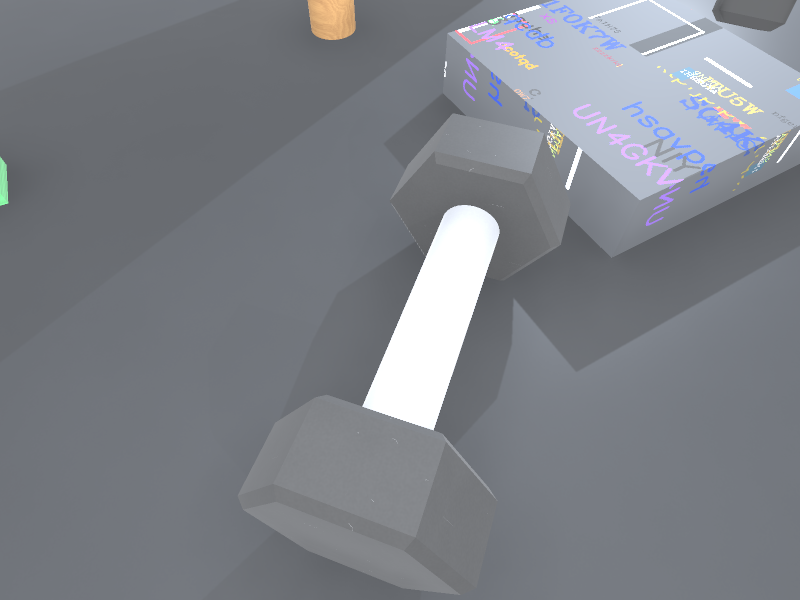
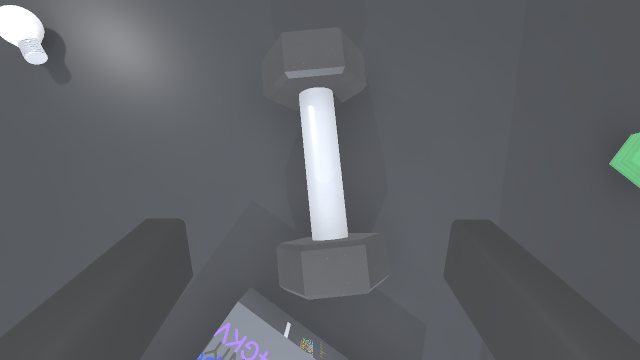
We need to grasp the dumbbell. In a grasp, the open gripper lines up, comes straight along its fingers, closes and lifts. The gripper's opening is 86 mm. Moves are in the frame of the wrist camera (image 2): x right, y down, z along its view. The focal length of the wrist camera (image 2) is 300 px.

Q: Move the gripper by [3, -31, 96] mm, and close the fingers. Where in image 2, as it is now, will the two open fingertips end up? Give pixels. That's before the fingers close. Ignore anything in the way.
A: [258, 167] and [388, 167]

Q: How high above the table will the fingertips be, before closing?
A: 39 mm

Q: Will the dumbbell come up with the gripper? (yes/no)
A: no

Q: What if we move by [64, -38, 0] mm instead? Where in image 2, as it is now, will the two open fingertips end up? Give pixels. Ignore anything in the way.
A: [380, 134] and [633, 135]

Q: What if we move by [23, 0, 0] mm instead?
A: [258, 247] and [511, 248]

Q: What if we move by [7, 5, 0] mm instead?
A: [211, 262] and [465, 263]

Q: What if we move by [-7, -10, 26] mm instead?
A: [200, 210] and [402, 210]

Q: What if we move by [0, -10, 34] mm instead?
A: [223, 208] and [413, 208]

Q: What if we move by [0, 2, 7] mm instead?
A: [199, 249] and [436, 249]

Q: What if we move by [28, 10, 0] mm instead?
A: [275, 277] and [528, 278]
